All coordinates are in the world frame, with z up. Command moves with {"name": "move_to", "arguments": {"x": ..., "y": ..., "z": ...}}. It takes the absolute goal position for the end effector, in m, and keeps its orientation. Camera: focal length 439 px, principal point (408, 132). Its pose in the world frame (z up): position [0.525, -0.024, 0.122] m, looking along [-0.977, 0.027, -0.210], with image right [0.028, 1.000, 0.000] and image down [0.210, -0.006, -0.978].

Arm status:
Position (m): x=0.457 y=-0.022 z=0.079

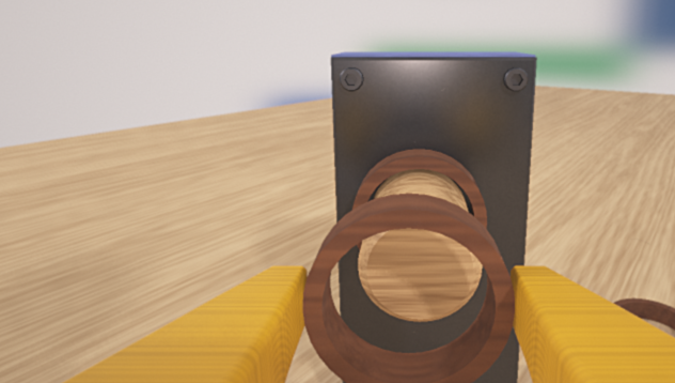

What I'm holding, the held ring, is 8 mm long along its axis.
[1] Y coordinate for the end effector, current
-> -0.022 m
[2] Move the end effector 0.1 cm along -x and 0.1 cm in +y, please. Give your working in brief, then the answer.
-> Now at x=0.457 y=-0.022 z=0.079
Move by x=-0.001 y=0.001 z=0.000
x: 0.457 - 0.001 = 0.456
y: -0.022 + 0.001 = -0.021
z: 0.079 + 0.000 = 0.079
=> {"name": "move_to", "arguments": {"x": 0.456, "y": -0.021, "z": 0.079}}
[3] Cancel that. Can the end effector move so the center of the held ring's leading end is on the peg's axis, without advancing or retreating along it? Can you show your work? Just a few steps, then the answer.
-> Now at x=0.457 y=-0.022 z=0.079
Move by x=0.000 y=0.002 z=-0.003
x: 0.457 + 0.000 = 0.457
y: -0.022 + 0.002 = -0.020
z: 0.079 - 0.003 = 0.076
=> {"name": "move_to", "arguments": {"x": 0.457, "y": -0.020, "z": 0.076}}
